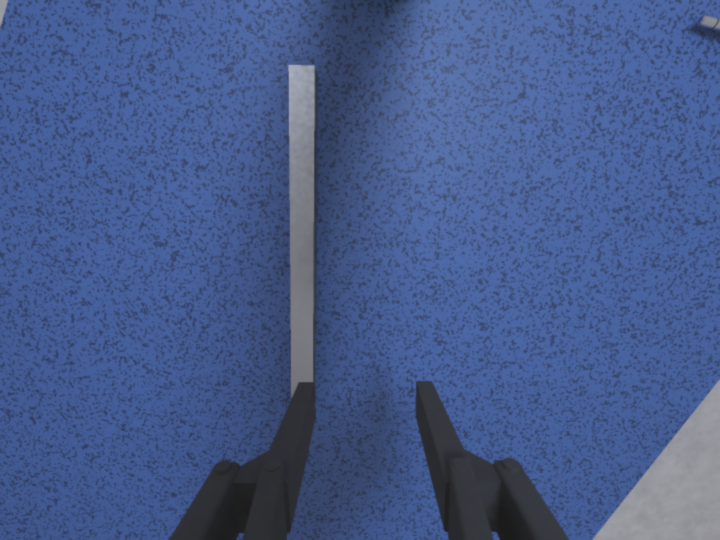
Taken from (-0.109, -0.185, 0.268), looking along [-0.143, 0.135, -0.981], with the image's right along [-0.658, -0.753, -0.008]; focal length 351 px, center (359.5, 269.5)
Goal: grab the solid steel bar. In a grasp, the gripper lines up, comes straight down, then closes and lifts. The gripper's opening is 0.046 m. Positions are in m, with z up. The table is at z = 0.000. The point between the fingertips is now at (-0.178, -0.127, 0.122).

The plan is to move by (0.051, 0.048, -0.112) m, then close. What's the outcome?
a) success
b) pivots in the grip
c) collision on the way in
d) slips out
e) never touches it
c

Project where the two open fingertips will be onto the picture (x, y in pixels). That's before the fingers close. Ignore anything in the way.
(243, 309) and (303, 309)

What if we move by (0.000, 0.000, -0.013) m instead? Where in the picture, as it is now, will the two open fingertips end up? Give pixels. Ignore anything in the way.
(318, 385) and (411, 384)

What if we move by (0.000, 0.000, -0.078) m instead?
(330, 335) and (398, 334)
